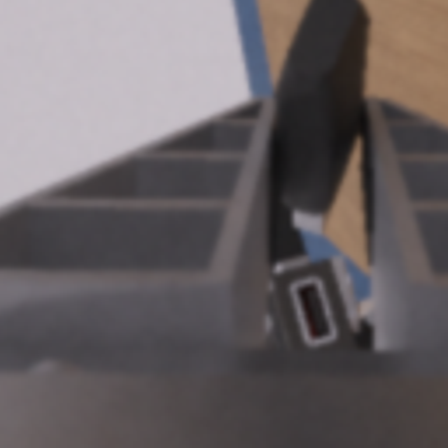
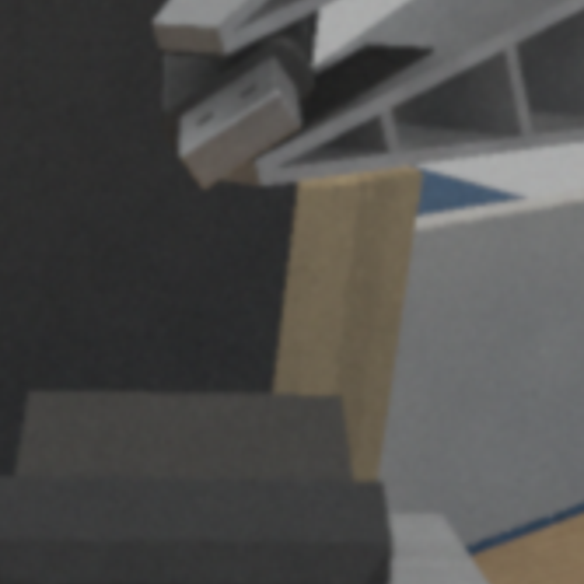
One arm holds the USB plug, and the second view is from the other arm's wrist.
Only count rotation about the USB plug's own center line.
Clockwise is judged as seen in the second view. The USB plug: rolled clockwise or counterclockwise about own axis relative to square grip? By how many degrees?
18.8° counterclockwise
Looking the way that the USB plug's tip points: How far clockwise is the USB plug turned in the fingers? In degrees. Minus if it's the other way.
18.8
